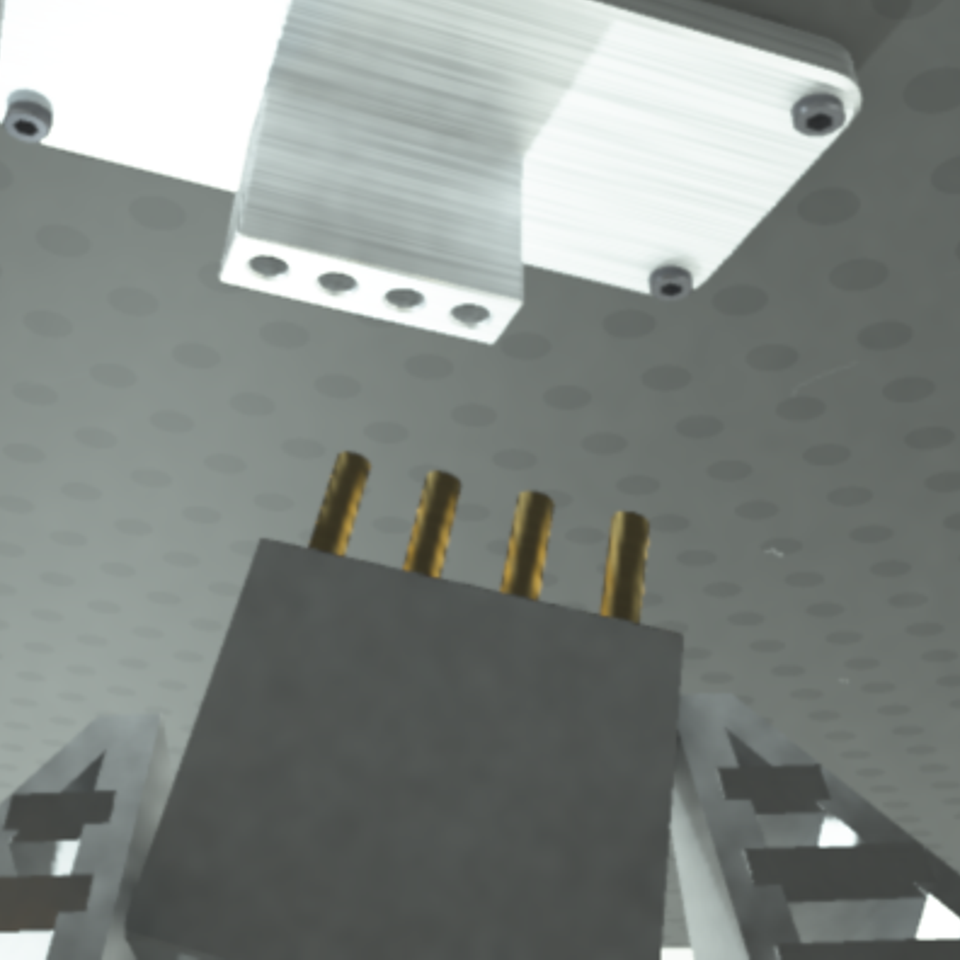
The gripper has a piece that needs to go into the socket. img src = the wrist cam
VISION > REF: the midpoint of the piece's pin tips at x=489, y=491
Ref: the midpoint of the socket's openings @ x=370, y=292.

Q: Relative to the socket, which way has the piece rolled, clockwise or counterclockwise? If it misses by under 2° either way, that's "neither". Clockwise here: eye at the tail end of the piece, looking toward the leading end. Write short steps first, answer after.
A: Across its leading end, its midline runs from x=338, y=458 to x=647, y=525
Matched to the socket, that would run from x=344, y=432 to x=632, y=549
So it's rolled about 19° counterclockwise
Answer: counterclockwise

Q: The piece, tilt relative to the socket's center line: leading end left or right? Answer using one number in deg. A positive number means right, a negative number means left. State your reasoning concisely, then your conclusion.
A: Leading end at x=489, y=491
30 mm back along its center line: x=407, y=882
If it were straight, that would be at x=480, y=907
The difference has a component of 76.2 px left
At about 14.73 px/mm, that's 76.2 / 14.73 = 5.2 mm
Its tail end leans asin(5.2 / 30) = 10° that way, so its leading end points right
Answer: 10

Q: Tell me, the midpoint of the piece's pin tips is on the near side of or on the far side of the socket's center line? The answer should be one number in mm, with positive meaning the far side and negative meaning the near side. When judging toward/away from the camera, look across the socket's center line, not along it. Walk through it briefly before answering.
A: Leading end at x=489, y=491, socket at x=370, y=292
Gap along the axis ≈ 31.0 mm
Pushed straight in, it lands at x=495, y=203
Its miss has a component of 97.3 px to the near side
Scale that way ≈ 5.45 px/mm
Offset = 97.3 / 5.45 = 17.9 mm
Answer: -17.9

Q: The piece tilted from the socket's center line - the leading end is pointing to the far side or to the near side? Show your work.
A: If it were straight, the piece would be seen about 65° from end-on
It's seen about 59° from end-on
Its tail end leans 65 - 59 = 6° to the near side, so its leading end points to the far side
Answer: far side

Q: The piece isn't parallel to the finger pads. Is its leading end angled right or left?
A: right
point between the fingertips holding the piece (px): x=416, y=739
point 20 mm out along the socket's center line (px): x=354, y=457
